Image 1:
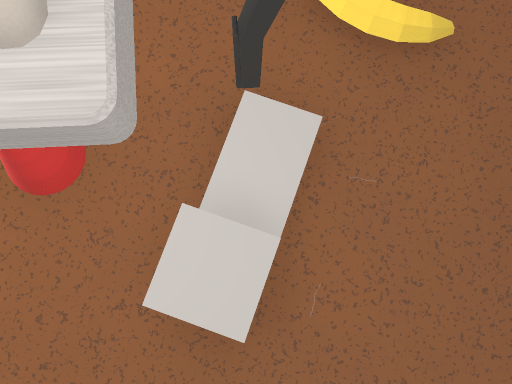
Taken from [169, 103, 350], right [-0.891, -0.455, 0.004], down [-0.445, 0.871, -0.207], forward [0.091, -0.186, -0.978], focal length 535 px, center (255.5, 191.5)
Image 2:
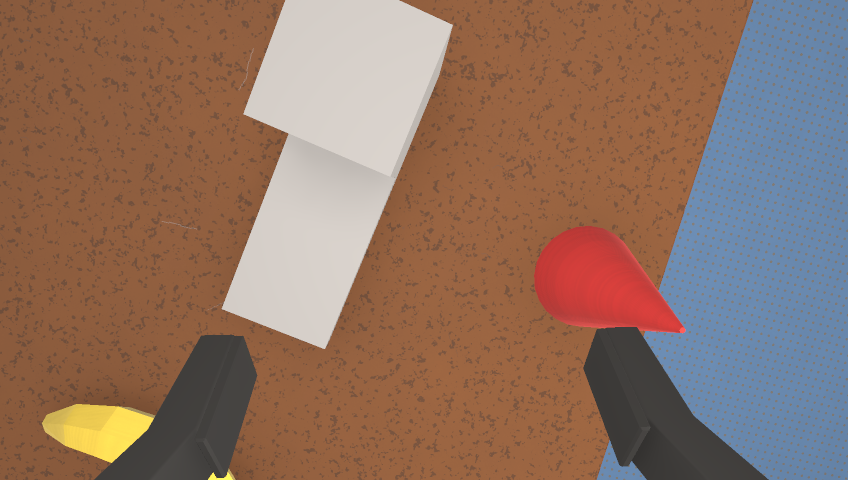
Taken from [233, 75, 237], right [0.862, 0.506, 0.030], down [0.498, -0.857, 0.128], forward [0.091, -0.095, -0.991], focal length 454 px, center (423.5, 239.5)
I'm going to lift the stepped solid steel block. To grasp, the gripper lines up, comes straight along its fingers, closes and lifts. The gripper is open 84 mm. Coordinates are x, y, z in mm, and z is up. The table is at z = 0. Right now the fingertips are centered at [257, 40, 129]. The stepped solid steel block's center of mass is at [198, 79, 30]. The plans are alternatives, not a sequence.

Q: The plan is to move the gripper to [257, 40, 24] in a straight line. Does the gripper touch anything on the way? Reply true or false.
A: false

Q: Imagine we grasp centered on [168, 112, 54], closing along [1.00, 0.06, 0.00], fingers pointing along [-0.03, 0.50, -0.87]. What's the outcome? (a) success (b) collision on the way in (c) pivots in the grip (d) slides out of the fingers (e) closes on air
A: b
